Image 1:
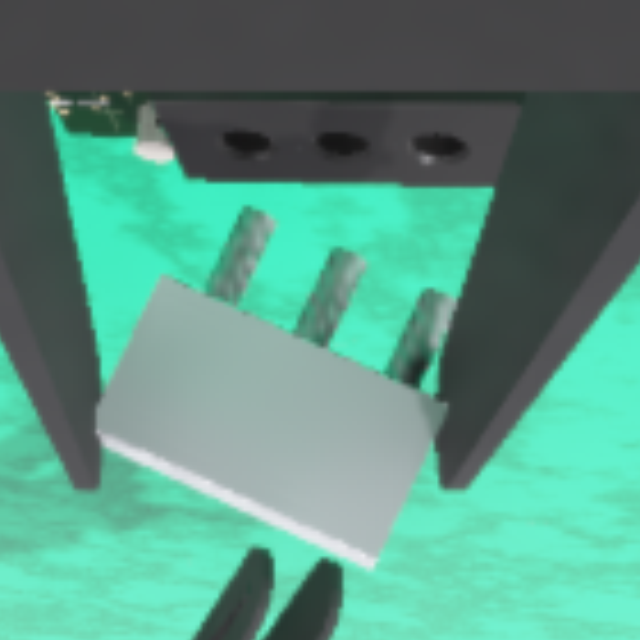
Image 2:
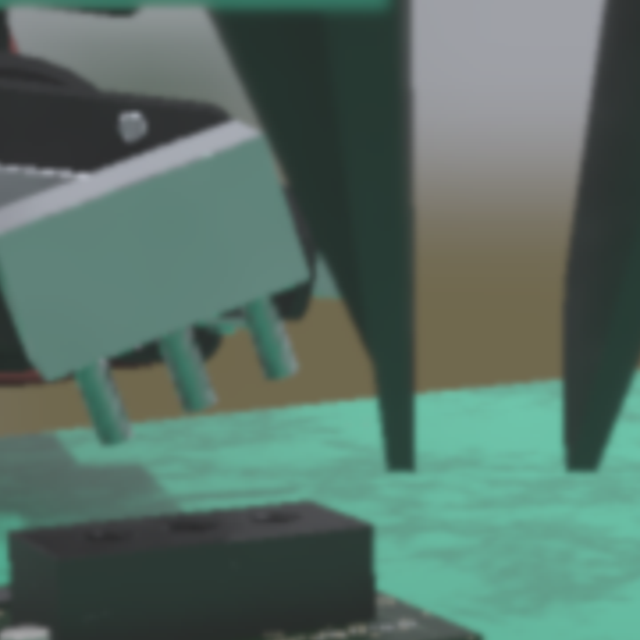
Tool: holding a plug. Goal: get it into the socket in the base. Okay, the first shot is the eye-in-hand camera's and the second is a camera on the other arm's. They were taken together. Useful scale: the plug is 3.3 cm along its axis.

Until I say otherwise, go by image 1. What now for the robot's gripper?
Tilt the plug's back end 19° to the right and 7° nearer to the camera, pivoting on its leading end. Twist it 10° anticlockwise, as seen from its back end. Shift the plug 2.5 mm to the left and 3.4 mm further from the camera. Then slide it straight in.

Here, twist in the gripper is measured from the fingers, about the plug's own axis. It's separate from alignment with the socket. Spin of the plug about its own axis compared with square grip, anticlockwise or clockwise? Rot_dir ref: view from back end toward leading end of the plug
anticlockwise
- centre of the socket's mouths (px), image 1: (341, 147)
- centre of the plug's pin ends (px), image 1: (349, 256)
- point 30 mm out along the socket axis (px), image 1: (315, 376)
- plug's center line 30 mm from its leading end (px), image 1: (243, 480)
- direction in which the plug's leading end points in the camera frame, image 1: [0.43, -0.90, 0.04]
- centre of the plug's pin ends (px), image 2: (199, 405)
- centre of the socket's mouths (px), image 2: (191, 526)
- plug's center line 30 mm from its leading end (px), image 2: (124, 195)
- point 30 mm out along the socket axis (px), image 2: (183, 301)
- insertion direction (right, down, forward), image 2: [0.01, 0.97, 0.24]
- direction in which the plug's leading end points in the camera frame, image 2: [0.28, 0.86, 0.43]
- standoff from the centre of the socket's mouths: 15.7 mm
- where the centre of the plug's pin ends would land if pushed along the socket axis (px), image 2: (203, 520)
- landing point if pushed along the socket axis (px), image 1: (362, 136)
